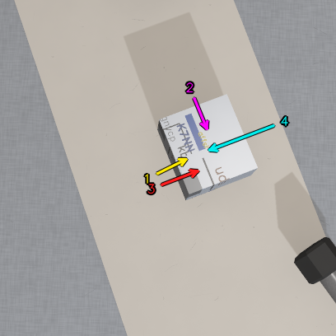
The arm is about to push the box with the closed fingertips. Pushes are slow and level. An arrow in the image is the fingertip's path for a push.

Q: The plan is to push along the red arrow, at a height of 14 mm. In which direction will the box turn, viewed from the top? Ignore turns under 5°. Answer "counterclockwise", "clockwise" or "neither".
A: counterclockwise
